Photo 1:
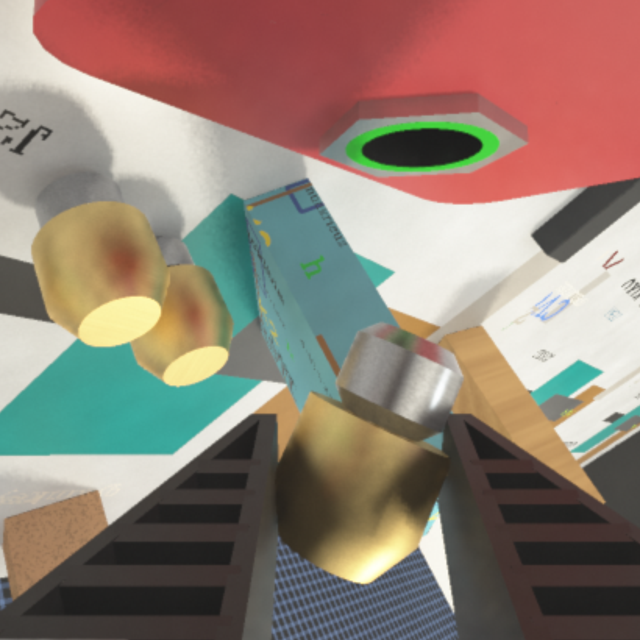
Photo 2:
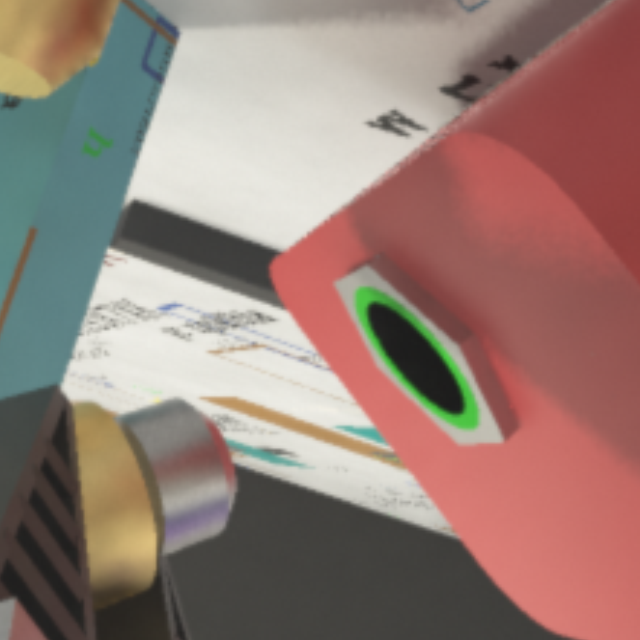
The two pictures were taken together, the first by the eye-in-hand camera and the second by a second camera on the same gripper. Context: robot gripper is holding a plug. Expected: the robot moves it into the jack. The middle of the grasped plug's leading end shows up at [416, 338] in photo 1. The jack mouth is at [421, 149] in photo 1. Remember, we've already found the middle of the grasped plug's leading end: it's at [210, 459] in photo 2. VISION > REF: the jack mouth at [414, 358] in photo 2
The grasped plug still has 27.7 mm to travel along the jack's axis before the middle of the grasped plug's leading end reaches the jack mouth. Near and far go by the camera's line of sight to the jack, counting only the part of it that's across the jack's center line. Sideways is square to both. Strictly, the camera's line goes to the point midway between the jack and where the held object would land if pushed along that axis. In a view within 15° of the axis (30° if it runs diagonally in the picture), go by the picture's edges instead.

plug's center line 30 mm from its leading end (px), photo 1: [337, 525]
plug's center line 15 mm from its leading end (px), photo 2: [104, 497]
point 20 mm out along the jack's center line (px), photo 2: [298, 457]
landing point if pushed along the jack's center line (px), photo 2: [370, 326]
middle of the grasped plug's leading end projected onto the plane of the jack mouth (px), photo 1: [412, 167]
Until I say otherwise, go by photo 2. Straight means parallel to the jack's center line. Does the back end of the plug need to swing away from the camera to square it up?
Yes
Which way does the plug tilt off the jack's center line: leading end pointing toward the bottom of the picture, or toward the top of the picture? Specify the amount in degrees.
down, 17°
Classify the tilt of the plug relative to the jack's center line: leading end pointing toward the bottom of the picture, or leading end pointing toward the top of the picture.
down
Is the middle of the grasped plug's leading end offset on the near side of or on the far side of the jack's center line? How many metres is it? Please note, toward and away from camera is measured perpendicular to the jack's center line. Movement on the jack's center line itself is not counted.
far side, 0.0060 m
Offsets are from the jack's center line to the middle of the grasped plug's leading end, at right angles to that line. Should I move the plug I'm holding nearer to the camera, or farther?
I should move it nearer.
